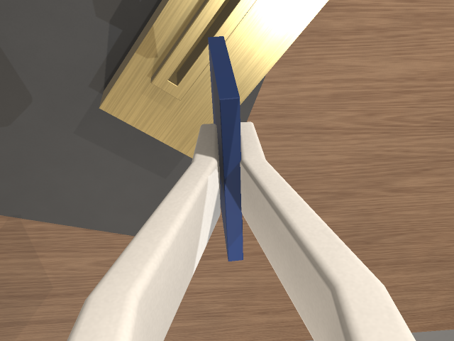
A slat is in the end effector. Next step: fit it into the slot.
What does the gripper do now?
Roll the slat 39° clockwise, as seen from its tail end. Move the slat 1.3 mm toward the viewer. Then guide it straight in.

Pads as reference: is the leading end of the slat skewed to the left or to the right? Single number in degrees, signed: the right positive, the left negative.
-5

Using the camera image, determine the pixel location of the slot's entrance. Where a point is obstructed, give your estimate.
[206, 36]

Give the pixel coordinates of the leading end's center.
[220, 118]

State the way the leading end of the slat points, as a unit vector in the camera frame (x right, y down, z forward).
[-0.11, -0.62, 0.78]

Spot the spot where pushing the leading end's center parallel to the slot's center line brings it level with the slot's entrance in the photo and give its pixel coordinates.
[207, 39]

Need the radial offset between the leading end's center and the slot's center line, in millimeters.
1.3 mm
